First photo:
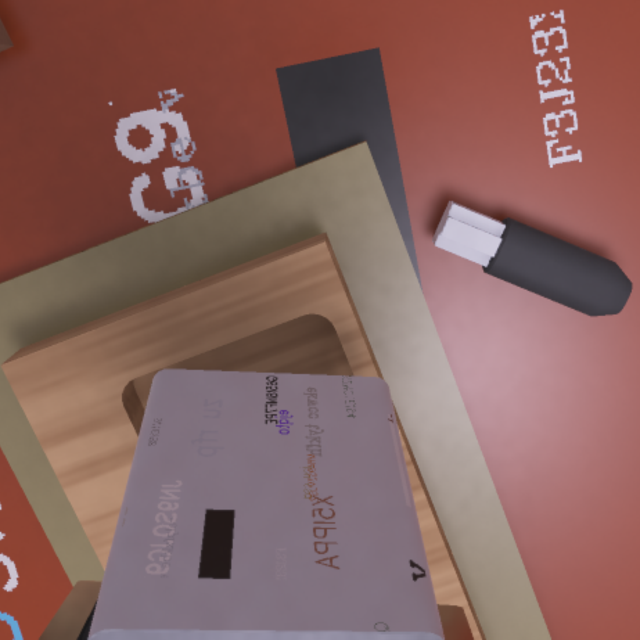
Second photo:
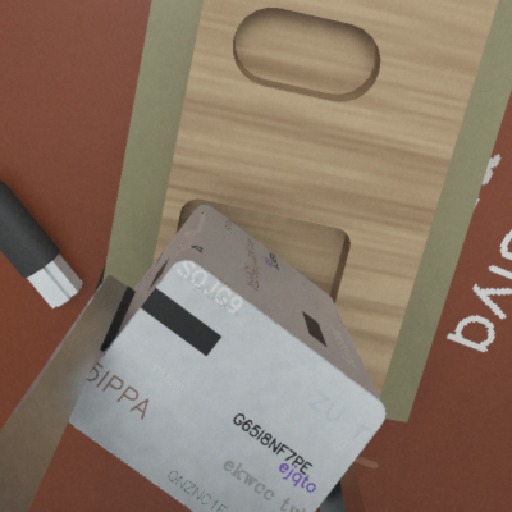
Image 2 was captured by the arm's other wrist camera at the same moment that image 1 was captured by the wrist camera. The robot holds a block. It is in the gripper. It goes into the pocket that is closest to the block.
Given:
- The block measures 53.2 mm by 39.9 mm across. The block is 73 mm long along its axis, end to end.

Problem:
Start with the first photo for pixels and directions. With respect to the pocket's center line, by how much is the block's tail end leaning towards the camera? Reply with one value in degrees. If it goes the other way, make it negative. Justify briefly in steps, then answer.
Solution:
If it were straight, the block would be seen about 24° from end-on
It's seen about 36° from end-on
Its tail end leans 36 - 24 = 12° further from the camera, so its leading end points nearer to the camera
So: -12

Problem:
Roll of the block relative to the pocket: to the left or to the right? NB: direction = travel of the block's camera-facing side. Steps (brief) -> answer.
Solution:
Across its leading end, its midline runs from [153, 442] to [381, 449]
Matched to the pocket, that would run from [165, 482] to [375, 407]
So it's rolled about 26° to the right
So: Right

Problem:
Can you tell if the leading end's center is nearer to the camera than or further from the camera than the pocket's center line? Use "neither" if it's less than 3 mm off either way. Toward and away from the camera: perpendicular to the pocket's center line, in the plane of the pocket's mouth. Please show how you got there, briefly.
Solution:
The first photo: leading end at [269, 445], pocket at [252, 424]
The second photo: leading end at [231, 302], pocket at [255, 273]
Let g be the gap along the axis, d the offset away from the first photo's camera, and s the offset to the right in the first photo
s ≈ 5.0 mm
In the first photo it looks 3.9 mm out along the axis: 0.39 g + 0.92 d - 0.03 s = 3.9
In the second photo it looks 9.1 mm out along the axis: 0.45 g - 0.66 d - 0.6 s = 9.1
Solving: g = 20.6 mm, d = -4.3 mm
So: Nearer

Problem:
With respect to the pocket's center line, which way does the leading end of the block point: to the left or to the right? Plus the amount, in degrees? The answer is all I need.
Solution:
Left, 6°
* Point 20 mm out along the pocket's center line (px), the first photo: [244, 457]
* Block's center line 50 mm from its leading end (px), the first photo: [266, 609]
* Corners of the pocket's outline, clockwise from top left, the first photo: [113, 386], [326, 306], [388, 461], [184, 534]
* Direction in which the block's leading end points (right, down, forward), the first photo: [-0.07, -0.44, 0.90]
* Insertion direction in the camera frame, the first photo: [0.00, -0.24, 0.97]
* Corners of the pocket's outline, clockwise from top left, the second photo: [183, 195], [354, 231], [323, 347], [159, 315]
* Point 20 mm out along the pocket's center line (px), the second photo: [253, 303]
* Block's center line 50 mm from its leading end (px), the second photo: [229, 366]
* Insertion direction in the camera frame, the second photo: [0.00, -0.24, 0.97]
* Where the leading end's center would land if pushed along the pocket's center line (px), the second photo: [236, 272]
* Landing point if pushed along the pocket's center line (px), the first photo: [275, 412]
